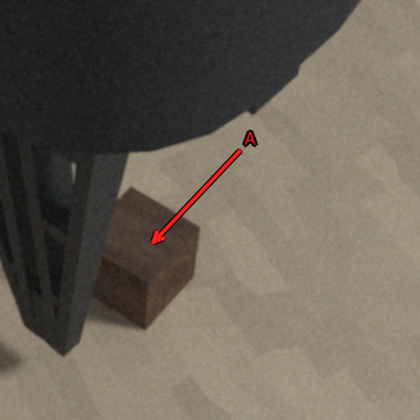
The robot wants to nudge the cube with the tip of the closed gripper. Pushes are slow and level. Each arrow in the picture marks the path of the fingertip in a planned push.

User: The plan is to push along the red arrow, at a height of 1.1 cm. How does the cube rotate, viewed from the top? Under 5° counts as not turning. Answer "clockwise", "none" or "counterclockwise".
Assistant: none
